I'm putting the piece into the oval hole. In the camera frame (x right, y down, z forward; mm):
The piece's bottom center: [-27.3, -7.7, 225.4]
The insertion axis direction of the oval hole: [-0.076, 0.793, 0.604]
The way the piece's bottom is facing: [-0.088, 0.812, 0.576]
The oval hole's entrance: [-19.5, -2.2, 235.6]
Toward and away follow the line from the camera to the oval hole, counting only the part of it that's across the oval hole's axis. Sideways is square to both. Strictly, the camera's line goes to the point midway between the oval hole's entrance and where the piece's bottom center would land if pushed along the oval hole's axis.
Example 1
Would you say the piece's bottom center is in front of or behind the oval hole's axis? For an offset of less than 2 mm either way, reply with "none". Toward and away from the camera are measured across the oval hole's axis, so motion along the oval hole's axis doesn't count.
in front

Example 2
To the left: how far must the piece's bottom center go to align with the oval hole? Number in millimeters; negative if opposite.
-8.9

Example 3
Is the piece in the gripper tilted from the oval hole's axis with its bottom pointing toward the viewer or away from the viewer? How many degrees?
toward, 2 deg

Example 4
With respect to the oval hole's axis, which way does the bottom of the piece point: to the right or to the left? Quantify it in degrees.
left, 1 deg
